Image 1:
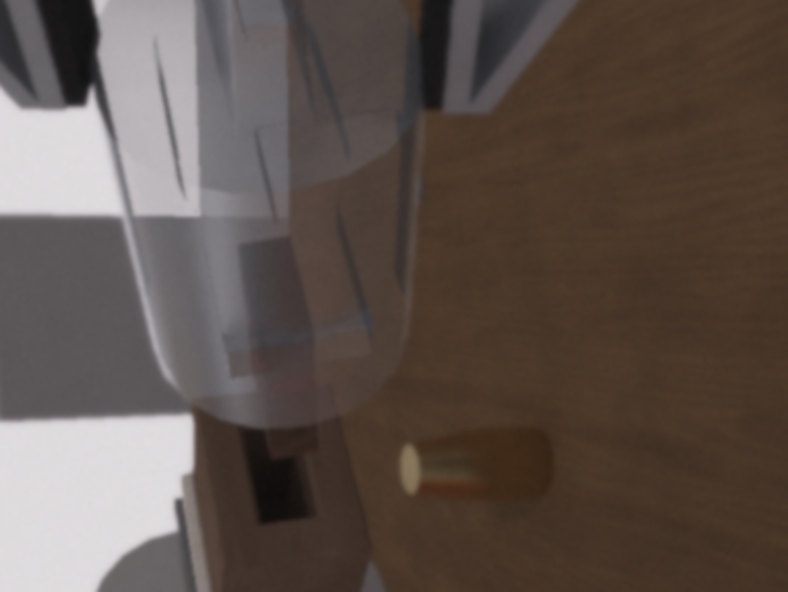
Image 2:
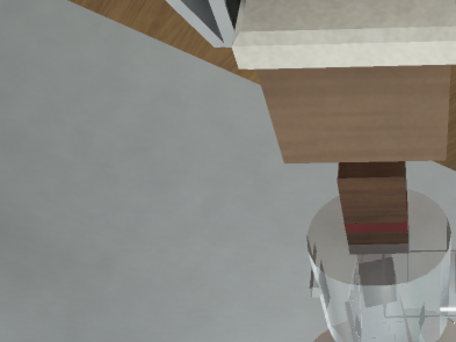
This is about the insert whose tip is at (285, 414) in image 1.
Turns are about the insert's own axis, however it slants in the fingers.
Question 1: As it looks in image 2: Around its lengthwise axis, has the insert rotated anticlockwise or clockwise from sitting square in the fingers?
Clockwise
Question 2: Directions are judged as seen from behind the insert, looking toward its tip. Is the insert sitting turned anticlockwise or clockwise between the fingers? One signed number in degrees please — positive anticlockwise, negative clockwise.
13
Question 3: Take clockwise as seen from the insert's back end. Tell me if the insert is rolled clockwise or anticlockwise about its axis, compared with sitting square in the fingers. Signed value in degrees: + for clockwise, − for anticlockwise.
-13
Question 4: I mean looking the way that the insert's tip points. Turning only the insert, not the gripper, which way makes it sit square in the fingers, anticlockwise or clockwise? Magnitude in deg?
Clockwise, 13°
